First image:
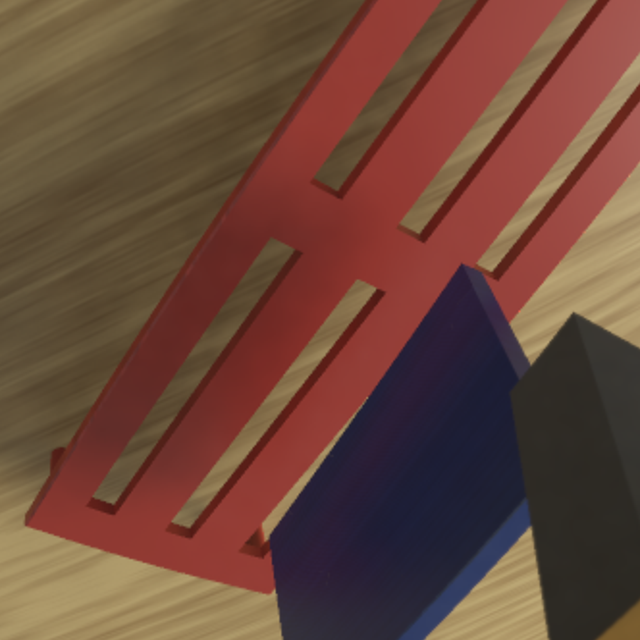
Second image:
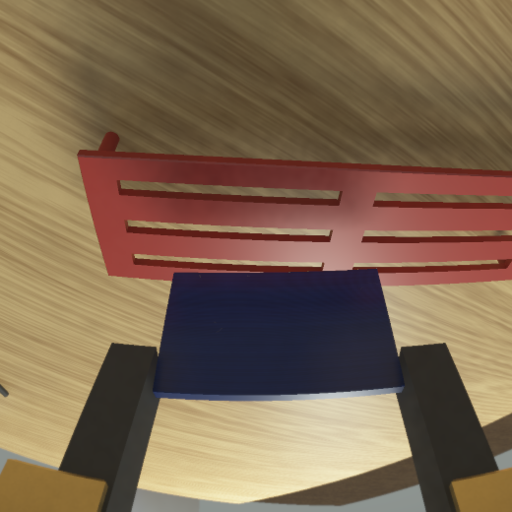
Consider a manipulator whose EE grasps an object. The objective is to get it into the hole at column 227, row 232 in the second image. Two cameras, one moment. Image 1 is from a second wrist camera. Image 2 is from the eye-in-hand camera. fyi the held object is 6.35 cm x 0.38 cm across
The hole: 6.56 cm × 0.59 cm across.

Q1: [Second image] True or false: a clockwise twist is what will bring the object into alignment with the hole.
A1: True

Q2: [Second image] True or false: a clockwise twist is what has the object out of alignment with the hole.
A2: False

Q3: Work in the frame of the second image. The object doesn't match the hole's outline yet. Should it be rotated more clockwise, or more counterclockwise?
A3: It should be rotated more clockwise.

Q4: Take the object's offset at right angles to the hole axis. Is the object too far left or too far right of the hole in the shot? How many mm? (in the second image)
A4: Right, 15 mm

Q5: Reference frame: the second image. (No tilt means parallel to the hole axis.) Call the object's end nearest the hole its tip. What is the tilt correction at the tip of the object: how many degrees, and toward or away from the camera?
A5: 4° toward the camera

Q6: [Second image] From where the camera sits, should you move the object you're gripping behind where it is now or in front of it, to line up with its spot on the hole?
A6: In front
